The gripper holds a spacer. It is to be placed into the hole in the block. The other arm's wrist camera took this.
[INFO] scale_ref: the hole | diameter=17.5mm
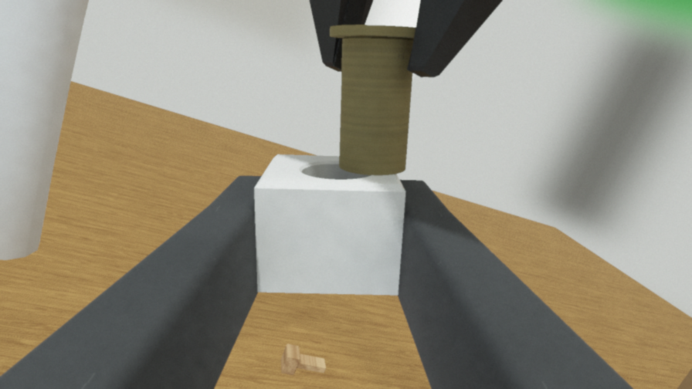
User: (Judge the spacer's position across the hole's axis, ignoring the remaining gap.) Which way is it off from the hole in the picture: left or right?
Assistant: Right

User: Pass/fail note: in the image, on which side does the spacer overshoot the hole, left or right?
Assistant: Right

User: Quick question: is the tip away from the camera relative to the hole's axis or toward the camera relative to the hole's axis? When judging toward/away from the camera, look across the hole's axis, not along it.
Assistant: Away

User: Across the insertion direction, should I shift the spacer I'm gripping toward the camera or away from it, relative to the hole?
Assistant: I should shift it toward the camera.

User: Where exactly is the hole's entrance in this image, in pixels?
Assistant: (337, 169)

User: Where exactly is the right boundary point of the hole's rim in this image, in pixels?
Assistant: (372, 170)

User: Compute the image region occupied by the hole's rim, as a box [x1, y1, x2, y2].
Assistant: [301, 161, 372, 179]

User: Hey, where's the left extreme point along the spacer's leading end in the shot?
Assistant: (339, 165)

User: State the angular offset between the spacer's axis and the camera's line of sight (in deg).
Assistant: 76.4

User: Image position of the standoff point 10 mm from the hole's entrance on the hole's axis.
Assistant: (338, 129)

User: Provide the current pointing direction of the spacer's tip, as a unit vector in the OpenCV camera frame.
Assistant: [-0.03, 0.95, 0.30]

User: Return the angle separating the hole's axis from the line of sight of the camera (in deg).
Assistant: 75.9

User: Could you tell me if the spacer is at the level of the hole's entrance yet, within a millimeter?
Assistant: Yes

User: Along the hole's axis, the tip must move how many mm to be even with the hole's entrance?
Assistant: 0.1 mm

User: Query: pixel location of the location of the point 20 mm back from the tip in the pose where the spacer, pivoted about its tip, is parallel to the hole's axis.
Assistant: (376, 85)

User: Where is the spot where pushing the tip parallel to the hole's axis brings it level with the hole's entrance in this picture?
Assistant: (372, 167)
